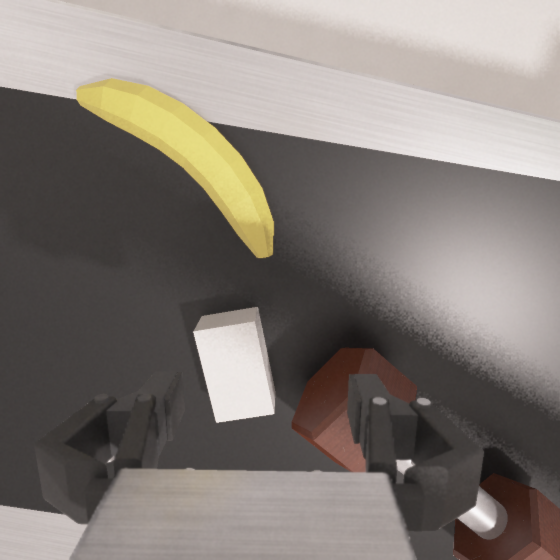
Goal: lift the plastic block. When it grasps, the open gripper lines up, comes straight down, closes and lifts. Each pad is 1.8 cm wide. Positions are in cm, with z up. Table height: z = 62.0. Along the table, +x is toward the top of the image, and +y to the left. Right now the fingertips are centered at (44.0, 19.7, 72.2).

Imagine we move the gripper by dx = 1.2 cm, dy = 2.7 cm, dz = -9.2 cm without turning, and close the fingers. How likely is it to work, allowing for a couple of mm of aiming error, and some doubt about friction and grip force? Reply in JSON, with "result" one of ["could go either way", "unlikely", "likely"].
{"result": "unlikely"}
